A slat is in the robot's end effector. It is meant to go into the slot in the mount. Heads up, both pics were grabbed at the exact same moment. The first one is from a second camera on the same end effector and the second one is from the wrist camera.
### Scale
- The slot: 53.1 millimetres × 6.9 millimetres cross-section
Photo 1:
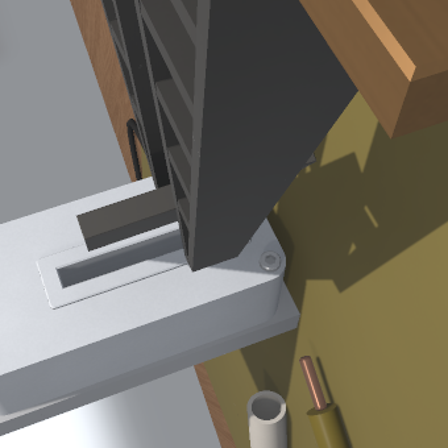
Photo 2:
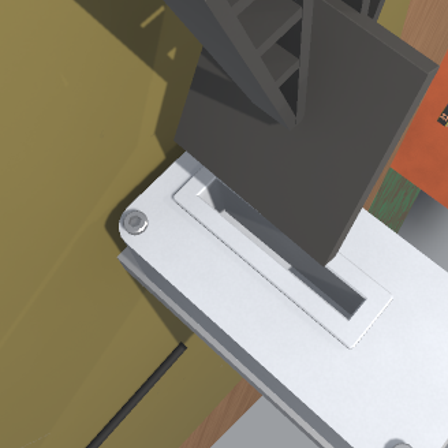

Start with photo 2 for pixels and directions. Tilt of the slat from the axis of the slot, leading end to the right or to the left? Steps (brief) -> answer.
Leading end at (251, 197)
50 mm back along its center line: (317, 40)
If it were straight, that would be at (231, 93)
The difference has a component of 96.8 px to the right
At about 4.85 px/mm, that's 96.8 / 4.85 = 20.0 mm
Its back end leans asin(20.0 / 50) = 24° that way, so its leading end points to the left
Answer: left
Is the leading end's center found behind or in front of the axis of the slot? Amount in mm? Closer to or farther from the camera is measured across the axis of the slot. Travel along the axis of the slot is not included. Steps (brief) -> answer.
Photo 2: leading end at (251, 197), slot at (278, 244)
Photo 1: leading end at (171, 213), slot at (144, 249)
Let g be the gap along the axis, d the offset away from photo 2's camera, and s the offset to the right in photo 2
s ≈ -4.8 mm
In photo 2 it looks 12.7 mm out along the axis: 0.35 g + 0.94 d + 0.03 s = 12.7
In photo 1 it looks 9.1 mm out along the axis: 0.51 g - 0.38 d - 0.77 s = 9.1
Solving: g = 16.3 mm, d = 7.6 mm
Answer: 7.6 mm behind
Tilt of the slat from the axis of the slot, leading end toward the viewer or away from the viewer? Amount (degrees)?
17° toward
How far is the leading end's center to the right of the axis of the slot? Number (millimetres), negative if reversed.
-4.8
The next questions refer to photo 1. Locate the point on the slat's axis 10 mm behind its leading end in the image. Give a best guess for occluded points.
(174, 210)
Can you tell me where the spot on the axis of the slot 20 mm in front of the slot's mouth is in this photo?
(139, 213)
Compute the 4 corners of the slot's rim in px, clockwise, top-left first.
(57, 268), (221, 214), (229, 231), (63, 287)
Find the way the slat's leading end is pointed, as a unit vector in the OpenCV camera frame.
[-0.13, 0.05, 0.99]
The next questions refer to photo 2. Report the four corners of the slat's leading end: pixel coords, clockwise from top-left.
(173, 140), (187, 133), (335, 257), (323, 267)
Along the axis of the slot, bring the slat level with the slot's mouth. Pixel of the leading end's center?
(256, 221)
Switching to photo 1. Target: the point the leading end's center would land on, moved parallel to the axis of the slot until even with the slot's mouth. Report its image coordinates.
(173, 243)
